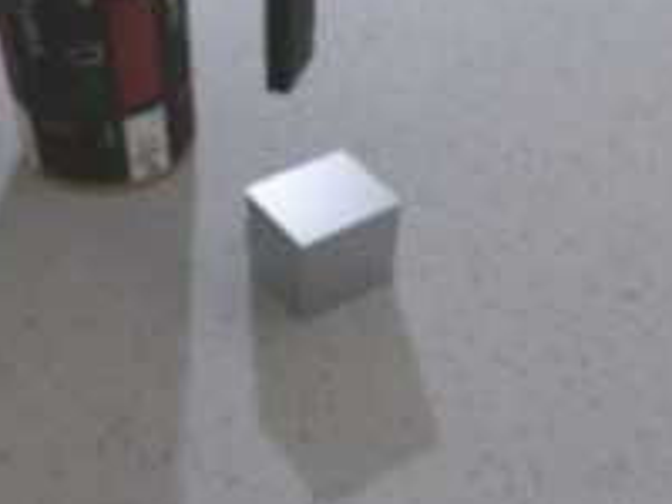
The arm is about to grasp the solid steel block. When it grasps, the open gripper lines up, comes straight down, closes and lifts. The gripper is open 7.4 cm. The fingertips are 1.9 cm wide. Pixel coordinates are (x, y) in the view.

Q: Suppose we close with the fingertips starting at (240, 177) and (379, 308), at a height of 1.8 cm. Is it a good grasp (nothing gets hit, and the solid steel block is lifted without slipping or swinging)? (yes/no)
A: yes
